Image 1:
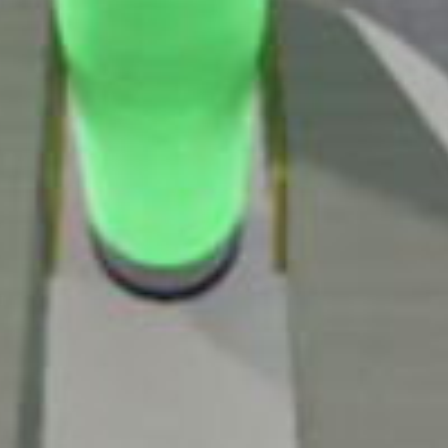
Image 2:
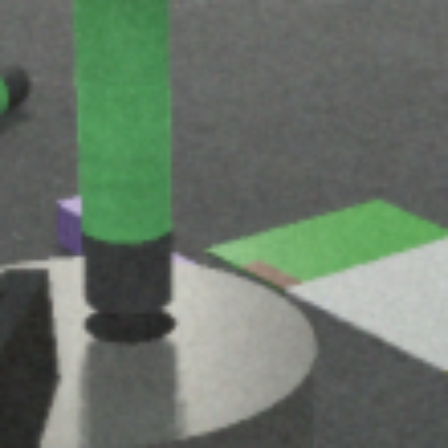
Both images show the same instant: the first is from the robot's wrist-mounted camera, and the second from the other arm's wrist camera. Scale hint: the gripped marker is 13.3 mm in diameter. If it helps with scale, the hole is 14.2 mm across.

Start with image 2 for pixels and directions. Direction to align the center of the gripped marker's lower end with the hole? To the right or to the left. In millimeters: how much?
0.1 mm right
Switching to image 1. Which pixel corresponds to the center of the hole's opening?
[166, 228]
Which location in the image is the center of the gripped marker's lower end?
[165, 220]
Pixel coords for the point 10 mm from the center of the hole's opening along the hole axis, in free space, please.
[166, 204]
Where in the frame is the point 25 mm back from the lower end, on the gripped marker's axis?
[164, 153]
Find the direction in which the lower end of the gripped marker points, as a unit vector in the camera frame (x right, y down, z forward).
[0.00, 0.33, 0.94]
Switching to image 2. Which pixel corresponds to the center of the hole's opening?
[129, 323]
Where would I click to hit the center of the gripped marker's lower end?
[129, 302]
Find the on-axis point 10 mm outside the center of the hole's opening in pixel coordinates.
[128, 263]
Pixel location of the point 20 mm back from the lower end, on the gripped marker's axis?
[125, 178]
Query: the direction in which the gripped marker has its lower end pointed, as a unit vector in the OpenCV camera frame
[-0.05, 0.91, 0.42]
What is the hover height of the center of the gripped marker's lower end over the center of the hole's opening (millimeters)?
3.4
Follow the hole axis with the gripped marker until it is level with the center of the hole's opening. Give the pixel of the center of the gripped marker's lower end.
[129, 323]
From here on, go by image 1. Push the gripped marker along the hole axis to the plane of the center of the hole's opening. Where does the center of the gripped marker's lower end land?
[165, 228]
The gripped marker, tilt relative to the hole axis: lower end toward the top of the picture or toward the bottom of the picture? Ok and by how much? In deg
0°
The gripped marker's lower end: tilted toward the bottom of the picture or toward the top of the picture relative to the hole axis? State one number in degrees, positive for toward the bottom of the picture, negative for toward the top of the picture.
0
